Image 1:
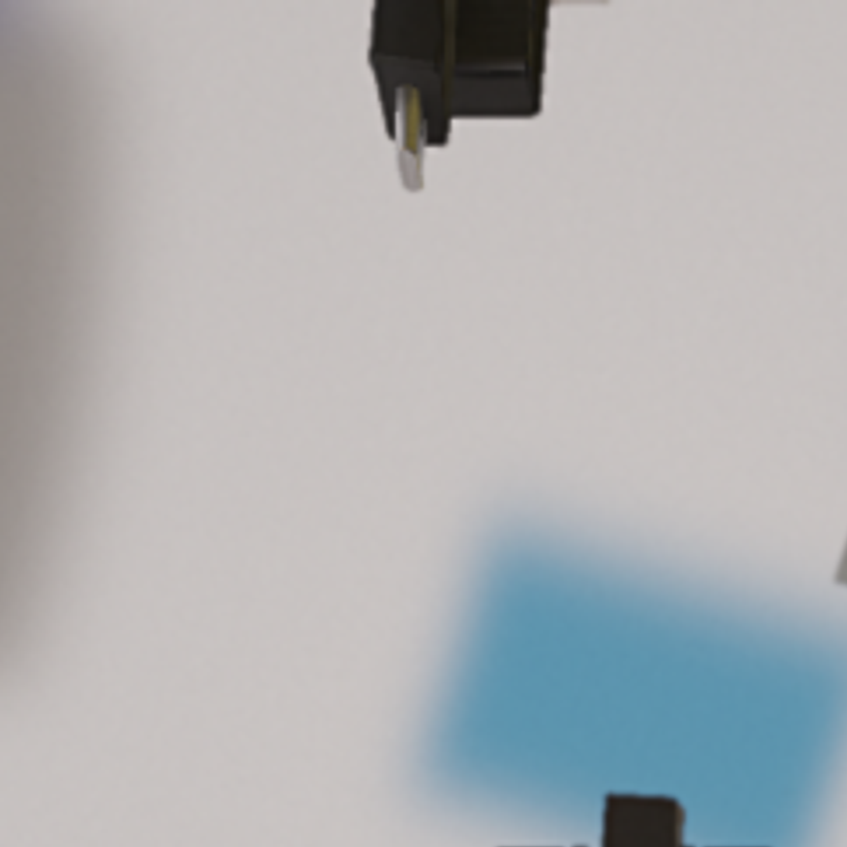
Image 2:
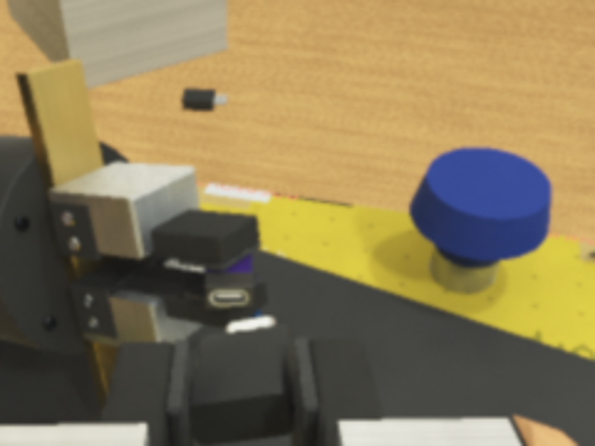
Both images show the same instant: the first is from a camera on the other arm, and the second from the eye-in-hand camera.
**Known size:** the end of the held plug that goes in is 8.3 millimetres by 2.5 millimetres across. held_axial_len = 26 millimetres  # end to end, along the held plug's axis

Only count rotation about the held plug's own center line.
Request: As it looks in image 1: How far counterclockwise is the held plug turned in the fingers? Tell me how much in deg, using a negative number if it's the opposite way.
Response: -12

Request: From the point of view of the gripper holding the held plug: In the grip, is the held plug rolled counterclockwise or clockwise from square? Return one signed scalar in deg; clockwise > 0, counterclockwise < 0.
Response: -12

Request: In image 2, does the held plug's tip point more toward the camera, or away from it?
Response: Away

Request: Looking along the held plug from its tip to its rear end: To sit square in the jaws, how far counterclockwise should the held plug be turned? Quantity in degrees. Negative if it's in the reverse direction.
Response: +12
